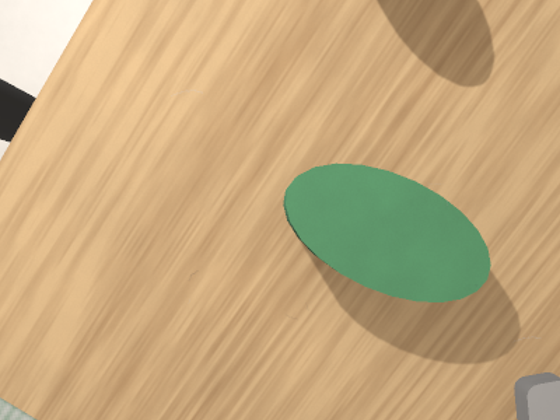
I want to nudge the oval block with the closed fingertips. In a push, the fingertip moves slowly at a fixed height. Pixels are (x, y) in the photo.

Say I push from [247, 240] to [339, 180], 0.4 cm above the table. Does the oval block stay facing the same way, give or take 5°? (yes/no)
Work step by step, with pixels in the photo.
In the photo, it goes mostly right.
The center of mass is at [385, 234].
The push's line passes above the center of mass.
Pushing right, above the center of mass, turns it clockwise.
Answer: no
